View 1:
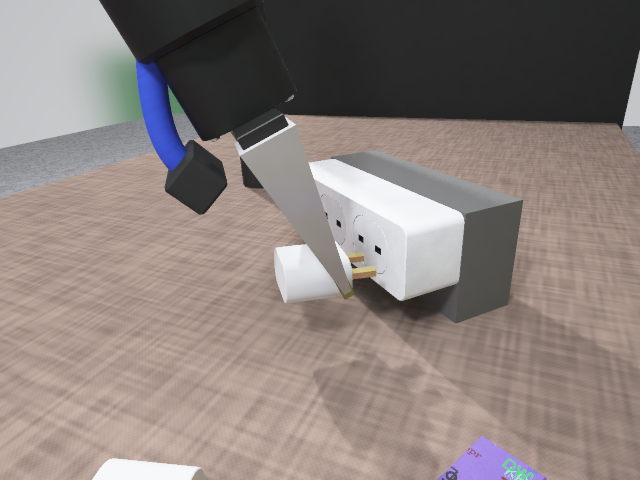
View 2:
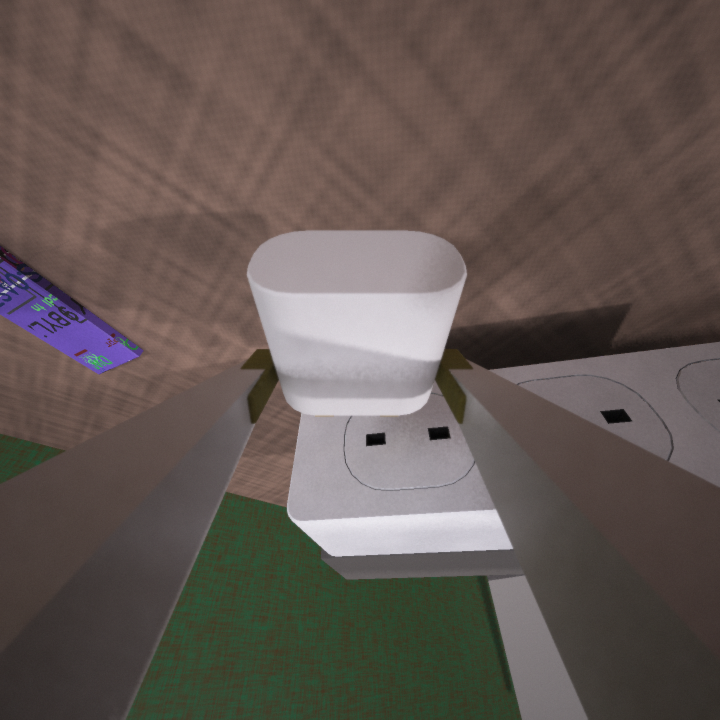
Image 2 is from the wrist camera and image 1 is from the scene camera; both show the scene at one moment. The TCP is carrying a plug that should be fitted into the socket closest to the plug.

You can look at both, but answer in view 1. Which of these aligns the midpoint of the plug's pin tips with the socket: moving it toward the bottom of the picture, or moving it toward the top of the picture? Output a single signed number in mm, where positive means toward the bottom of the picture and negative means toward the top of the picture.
-12.4

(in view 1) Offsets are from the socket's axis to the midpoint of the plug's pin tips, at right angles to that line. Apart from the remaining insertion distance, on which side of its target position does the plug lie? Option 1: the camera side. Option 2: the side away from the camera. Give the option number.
1

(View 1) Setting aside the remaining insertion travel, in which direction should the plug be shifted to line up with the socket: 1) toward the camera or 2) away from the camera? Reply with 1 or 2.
2

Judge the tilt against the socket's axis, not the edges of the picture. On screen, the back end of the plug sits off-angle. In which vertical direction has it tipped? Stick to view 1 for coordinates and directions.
Up

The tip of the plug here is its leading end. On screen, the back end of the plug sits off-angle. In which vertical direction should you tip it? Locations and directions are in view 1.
Down

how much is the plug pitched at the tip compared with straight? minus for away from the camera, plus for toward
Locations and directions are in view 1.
+9°

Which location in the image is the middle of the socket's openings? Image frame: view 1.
(369, 244)

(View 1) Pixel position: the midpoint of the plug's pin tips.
(368, 263)

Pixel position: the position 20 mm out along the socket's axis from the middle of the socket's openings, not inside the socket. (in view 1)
(343, 250)

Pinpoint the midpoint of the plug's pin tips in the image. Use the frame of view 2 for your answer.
(356, 412)

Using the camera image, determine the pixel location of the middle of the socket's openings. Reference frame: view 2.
(406, 436)

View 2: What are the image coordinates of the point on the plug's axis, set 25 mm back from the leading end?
(356, 365)

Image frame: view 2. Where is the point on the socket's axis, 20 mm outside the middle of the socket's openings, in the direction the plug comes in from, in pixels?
(401, 402)

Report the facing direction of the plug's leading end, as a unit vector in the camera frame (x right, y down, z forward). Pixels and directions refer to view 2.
[0.00, 0.67, 0.74]

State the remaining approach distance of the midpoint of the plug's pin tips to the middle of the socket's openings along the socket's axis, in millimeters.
10.0 mm

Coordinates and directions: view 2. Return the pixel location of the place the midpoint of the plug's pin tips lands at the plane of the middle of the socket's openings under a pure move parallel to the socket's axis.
(362, 427)

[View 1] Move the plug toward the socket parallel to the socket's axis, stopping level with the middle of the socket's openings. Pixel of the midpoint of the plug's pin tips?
(381, 260)
